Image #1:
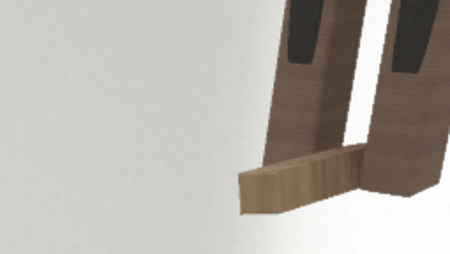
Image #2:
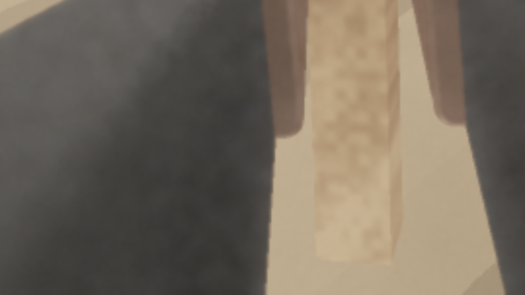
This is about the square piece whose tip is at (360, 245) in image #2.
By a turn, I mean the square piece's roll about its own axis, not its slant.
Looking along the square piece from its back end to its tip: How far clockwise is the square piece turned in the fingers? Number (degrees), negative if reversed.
12

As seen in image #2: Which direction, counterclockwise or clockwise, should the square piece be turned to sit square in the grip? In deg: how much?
counterclockwise, 12°

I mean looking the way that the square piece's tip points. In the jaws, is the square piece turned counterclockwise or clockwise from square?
clockwise
